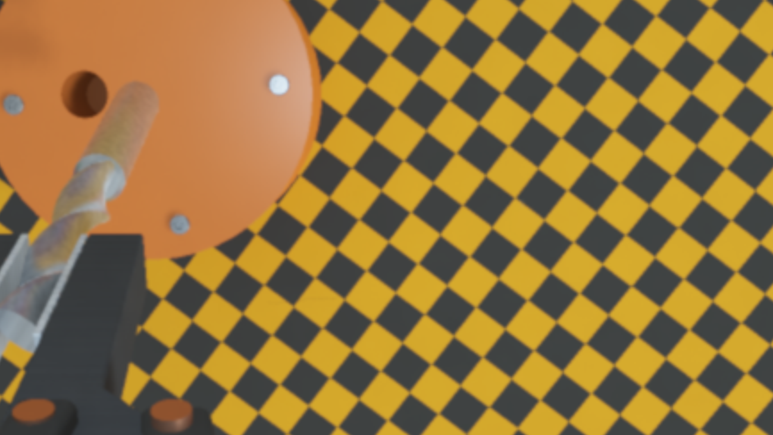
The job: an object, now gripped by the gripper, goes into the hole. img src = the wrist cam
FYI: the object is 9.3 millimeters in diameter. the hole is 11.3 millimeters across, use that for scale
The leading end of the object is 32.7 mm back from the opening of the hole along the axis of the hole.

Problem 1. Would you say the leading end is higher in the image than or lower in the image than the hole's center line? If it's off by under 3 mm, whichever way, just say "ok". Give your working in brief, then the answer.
Leading end at (137, 101), hole at (84, 94)
Gap along the axis ≈ 32.7 mm
Pushed straight in, it lands at (164, 100)
Its miss has a component of 6.1 px toward the bottom of the picture
Scale that way ≈ 4.23 px/mm
Offset = 6.1 / 4.23 = 1.4 mm
Answer: ok
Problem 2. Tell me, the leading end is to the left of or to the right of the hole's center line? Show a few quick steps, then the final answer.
Leading end at (137, 101), hole at (84, 94)
Gap along the axis ≈ 32.7 mm
Pushed straight in, it lands at (164, 100)
Its miss has a component of 80.1 px to the right
Scale that way ≈ 4.16 px/mm
Offset = 80.1 / 4.16 = 19.3 mm
Answer: Right
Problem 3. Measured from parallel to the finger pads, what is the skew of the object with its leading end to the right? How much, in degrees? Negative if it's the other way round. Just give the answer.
0
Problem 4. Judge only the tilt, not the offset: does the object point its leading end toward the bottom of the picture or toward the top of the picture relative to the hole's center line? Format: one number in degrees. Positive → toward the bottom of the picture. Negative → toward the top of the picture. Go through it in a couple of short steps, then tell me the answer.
Leading end at (137, 101)
50 mm back along its center line: (94, 187)
If it were straight, that would be at (80, 102)
The difference has a component of 85.1 px toward the bottom of the picture
At about 5.78 px/mm, that's 85.1 / 5.78 = 14.7 mm
Its back end leans asin(14.7 / 50) = 17° that way, so its leading end points toward the top of the picture
Answer: -17
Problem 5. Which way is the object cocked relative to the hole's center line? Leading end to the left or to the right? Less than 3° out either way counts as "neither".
neither
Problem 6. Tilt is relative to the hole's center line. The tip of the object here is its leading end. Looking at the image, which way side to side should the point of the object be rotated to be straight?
Right
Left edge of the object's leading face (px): (120, 101)
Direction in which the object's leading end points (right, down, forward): [0.00, -0.43, 0.90]
